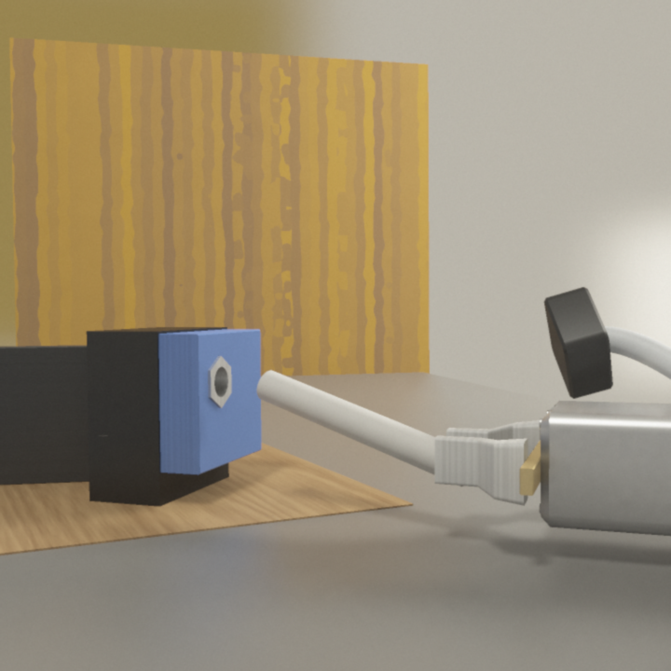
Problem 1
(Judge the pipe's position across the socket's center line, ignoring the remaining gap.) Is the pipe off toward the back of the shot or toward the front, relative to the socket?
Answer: Toward the front
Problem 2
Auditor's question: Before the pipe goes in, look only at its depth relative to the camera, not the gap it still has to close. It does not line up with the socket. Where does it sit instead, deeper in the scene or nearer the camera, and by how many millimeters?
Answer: Nearer the camera, 4.2 mm
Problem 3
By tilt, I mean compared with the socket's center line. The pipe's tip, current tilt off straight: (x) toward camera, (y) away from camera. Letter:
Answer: y
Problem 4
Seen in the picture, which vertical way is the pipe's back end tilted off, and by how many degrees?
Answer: Down, 17°
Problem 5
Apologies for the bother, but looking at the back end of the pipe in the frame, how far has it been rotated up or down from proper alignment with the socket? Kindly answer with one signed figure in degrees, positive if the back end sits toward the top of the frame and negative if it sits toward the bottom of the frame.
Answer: -17°
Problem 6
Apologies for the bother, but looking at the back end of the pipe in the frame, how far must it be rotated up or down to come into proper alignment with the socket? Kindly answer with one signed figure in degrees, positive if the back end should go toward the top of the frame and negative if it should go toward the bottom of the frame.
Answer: +17°
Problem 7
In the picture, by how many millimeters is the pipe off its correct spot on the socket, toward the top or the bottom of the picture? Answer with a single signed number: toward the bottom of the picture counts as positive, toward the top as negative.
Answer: +1.2 mm
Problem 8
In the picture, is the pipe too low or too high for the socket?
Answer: It's too low in the picture.
